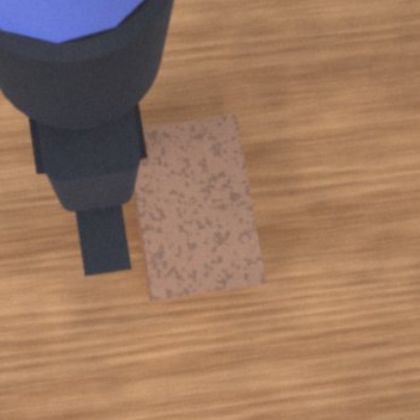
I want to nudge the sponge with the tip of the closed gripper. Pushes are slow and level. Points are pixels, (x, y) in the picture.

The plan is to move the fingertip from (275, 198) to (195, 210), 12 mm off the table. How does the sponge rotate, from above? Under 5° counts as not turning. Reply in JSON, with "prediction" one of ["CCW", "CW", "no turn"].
{"prediction": "no turn"}
